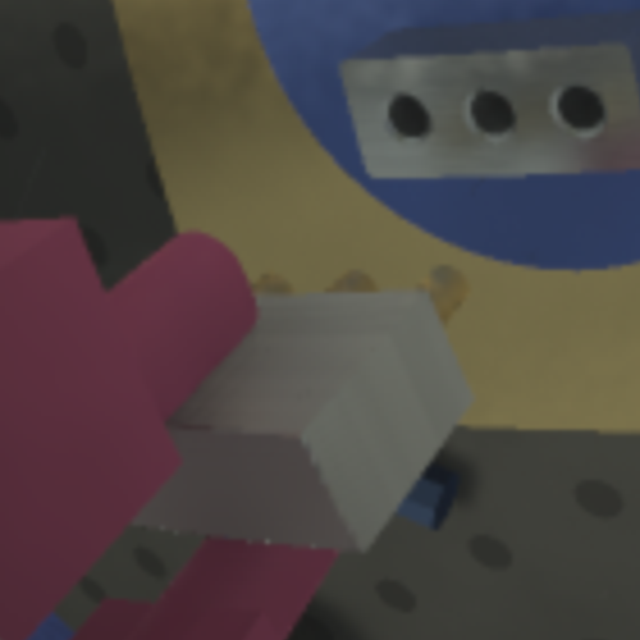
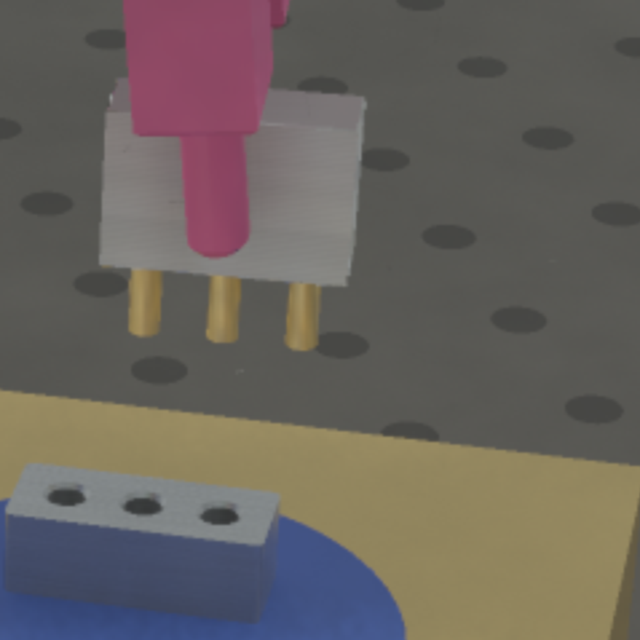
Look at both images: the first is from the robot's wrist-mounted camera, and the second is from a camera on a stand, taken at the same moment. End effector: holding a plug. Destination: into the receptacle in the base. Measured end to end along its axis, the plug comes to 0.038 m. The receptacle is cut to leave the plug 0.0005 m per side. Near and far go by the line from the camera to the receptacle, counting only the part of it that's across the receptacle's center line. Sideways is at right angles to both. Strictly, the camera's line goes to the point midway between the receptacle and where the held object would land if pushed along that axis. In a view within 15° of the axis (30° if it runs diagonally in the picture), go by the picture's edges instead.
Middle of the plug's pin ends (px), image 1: (360, 287)
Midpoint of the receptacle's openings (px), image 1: (489, 115)
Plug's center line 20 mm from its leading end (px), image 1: (270, 380)
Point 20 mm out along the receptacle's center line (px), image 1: (418, 179)
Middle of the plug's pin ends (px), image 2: (222, 336)
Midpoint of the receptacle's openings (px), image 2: (142, 503)
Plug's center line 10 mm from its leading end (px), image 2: (225, 276)
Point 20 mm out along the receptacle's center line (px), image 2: (146, 389)
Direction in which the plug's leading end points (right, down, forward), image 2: [-0.01, 0.85, 0.53]
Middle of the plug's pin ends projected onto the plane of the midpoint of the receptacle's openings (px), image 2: (216, 473)
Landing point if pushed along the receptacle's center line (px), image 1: (447, 203)

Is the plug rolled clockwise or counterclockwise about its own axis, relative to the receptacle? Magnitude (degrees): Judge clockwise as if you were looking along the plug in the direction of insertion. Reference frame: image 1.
4 degrees counterclockwise

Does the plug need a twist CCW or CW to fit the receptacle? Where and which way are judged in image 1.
It needs a 4° twist CW.

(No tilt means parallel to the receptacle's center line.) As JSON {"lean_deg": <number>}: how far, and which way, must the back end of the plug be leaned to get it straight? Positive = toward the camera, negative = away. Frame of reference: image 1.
{"lean_deg": 2}

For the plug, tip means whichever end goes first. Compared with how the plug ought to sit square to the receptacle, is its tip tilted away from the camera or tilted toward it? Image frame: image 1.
Toward it

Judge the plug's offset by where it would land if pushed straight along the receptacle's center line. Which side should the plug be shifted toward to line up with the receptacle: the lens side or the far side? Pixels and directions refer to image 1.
the lens side
